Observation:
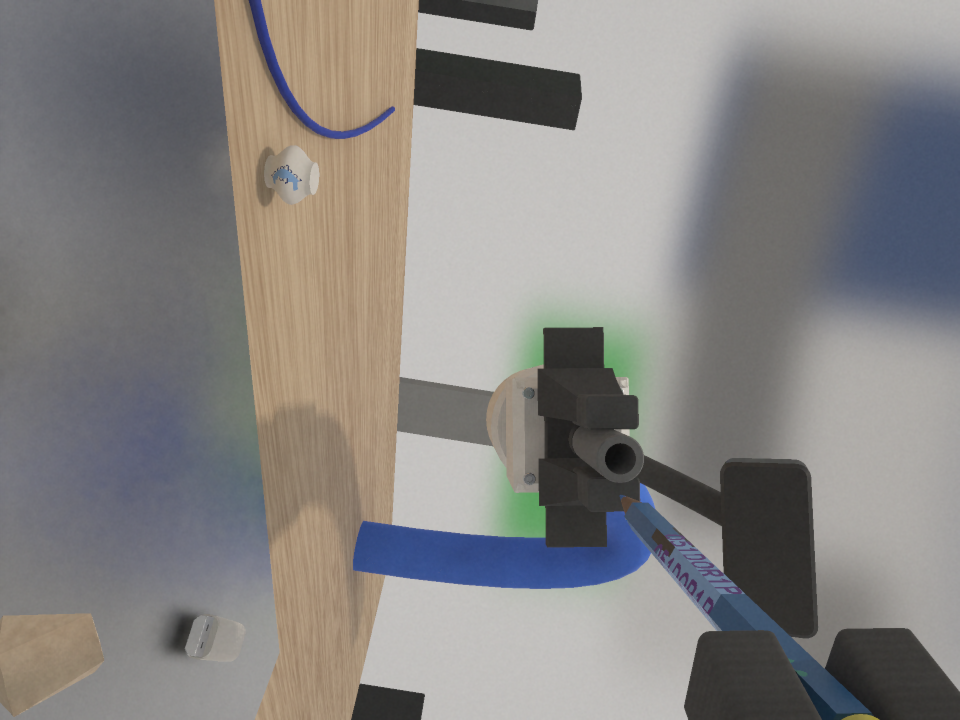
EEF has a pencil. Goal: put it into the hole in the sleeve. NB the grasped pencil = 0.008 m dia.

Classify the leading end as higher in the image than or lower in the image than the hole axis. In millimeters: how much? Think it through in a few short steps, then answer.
Leading end at [621, 496], hole at [620, 458]
Gap along the axis ≈ 0.2 mm
Pushed straight in, it lands at [620, 495]
Its miss has a component of 37.1 px toward the bottom of the picture
Scale that way ≈ 3.58 px/mm
Offset = 37.1 / 3.58 = 10.4 mm
Answer: 10.4 mm lower
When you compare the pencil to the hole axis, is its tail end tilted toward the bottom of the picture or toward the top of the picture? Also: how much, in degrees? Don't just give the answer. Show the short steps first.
Leading end at [621, 496]
50 mm back along its center line: [684, 563]
If it were straight, that would be at [684, 548]
The difference has a component of 15.1 px toward the bottom of the picture
At about 5.03 px/mm, that's 15.1 / 5.03 = 3.0 mm
Its tail end leans asin(3.0 / 50) = 3° that way, so its leading end points toward the top of the picture
Answer: 3 degrees down
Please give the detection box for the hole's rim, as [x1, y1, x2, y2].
[605, 443, 635, 474]
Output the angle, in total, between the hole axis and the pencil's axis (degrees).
3
